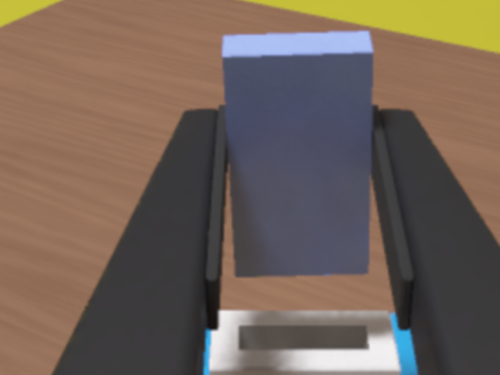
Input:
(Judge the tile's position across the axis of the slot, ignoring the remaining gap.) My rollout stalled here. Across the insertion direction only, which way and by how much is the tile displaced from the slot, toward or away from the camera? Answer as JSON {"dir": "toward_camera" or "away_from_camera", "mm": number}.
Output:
{"dir": "away_from_camera", "mm": 1}

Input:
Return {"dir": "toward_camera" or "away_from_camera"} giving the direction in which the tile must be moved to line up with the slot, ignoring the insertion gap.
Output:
{"dir": "toward_camera"}

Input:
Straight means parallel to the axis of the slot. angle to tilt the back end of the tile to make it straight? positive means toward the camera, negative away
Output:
-6°

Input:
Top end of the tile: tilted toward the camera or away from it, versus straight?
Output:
Toward

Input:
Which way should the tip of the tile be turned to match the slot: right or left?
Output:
Left
